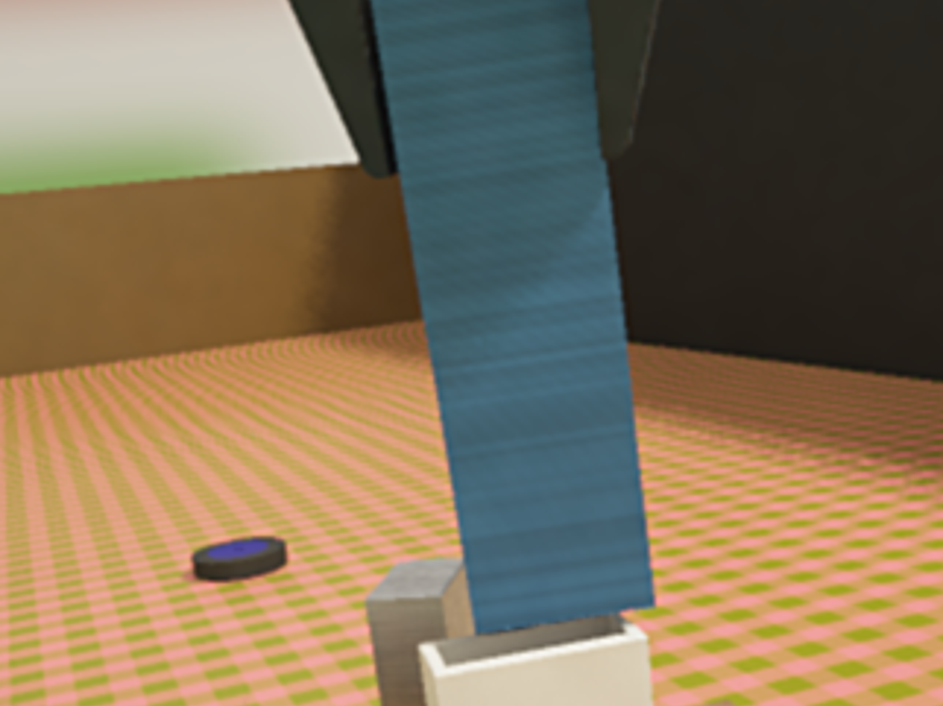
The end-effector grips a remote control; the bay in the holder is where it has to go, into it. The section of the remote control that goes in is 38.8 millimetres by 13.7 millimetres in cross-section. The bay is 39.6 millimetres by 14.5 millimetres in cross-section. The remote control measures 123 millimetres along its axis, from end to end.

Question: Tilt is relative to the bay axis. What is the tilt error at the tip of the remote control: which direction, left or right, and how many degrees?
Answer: Right, 2°
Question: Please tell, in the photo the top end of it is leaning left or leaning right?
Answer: left
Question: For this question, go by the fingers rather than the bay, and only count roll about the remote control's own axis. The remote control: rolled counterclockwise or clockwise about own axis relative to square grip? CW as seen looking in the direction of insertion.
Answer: counterclockwise
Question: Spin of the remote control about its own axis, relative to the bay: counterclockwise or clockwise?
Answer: clockwise
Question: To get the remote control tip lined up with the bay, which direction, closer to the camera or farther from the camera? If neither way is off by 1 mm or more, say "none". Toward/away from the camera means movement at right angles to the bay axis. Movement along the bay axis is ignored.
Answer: closer
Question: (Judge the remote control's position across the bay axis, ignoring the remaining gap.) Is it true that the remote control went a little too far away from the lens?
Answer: Yes
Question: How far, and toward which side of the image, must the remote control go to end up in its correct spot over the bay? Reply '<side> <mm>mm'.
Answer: left 7.7mm
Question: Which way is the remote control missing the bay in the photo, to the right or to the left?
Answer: It's missing it to the right.
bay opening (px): (530, 639)
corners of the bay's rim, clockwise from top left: (433, 645), (609, 613), (630, 633), (445, 667)
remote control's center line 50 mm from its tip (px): (531, 380)
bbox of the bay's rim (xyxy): [433, 613, 630, 667]
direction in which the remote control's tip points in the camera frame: [0.14, 0.94, 0.30]
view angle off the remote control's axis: 73 degrees
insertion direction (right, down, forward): [0.10, 0.94, 0.32]
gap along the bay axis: 2.9 mm
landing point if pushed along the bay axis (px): (565, 624)
